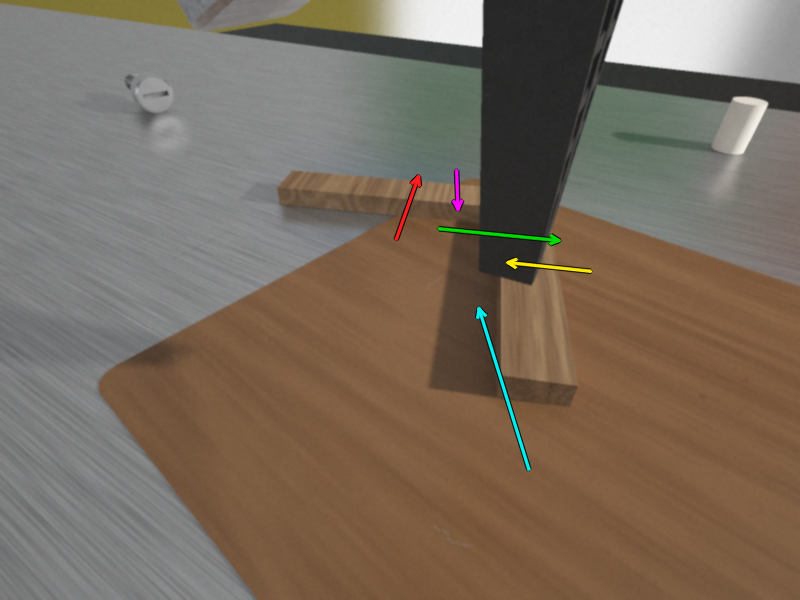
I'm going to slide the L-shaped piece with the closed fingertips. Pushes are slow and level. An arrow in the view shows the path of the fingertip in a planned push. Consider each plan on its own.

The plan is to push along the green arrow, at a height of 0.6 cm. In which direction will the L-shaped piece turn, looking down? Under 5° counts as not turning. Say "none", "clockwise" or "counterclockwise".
none

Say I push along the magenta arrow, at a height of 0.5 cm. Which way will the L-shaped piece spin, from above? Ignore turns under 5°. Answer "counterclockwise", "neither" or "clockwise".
neither
